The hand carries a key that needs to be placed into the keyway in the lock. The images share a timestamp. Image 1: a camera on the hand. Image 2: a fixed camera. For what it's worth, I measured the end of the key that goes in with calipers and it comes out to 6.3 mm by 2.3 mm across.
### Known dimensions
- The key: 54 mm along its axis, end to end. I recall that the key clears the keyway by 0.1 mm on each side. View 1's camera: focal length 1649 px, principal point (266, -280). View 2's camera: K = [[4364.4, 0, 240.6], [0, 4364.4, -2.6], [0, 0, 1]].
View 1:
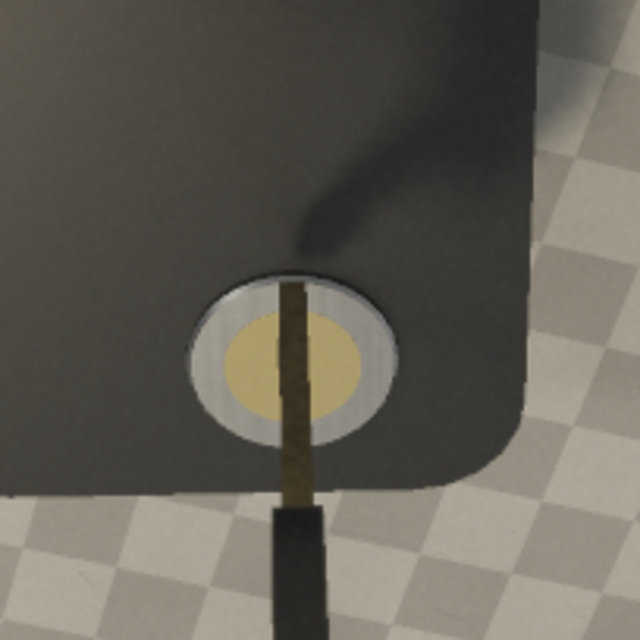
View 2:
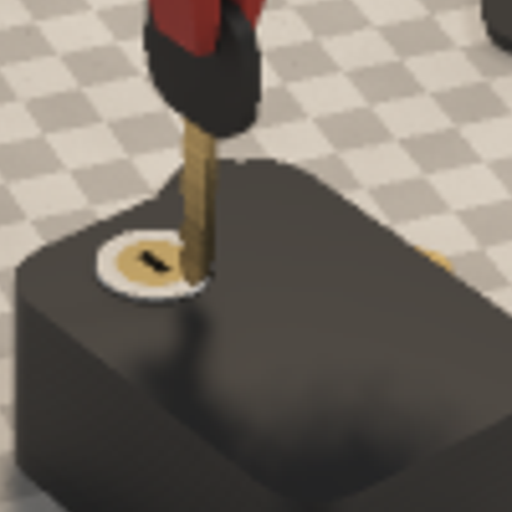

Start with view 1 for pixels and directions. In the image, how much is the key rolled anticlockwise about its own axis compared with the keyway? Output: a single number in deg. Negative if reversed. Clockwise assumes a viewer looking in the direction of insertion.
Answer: 0
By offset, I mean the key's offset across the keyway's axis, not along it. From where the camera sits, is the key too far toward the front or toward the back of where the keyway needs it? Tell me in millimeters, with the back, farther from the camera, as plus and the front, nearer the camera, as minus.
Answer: -10.1 mm
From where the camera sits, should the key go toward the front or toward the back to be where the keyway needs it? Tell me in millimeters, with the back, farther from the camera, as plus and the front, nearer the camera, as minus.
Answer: +10.1 mm
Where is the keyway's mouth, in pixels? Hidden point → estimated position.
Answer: (292, 366)
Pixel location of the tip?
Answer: (292, 290)
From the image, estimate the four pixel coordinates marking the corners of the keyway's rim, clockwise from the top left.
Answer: (277, 337), (306, 336), (307, 395), (279, 396)
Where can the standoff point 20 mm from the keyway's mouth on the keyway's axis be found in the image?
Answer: (296, 547)
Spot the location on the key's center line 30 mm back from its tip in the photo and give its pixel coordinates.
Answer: (299, 578)
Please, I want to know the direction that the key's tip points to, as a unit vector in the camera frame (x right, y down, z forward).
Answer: [0.00, -0.33, 0.94]
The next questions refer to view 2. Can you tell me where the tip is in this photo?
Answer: (194, 282)
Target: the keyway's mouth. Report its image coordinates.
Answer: (154, 263)
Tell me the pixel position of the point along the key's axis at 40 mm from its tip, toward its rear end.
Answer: (201, 67)
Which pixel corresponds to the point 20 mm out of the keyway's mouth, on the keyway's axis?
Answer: (157, 158)
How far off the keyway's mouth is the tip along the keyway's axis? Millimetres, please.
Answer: 2.3 mm
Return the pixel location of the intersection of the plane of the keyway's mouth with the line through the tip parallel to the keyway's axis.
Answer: (193, 293)
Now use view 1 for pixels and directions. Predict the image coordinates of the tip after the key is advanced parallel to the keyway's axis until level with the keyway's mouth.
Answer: (292, 273)
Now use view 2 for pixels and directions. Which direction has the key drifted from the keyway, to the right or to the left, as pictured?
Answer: It has drifted to the right.
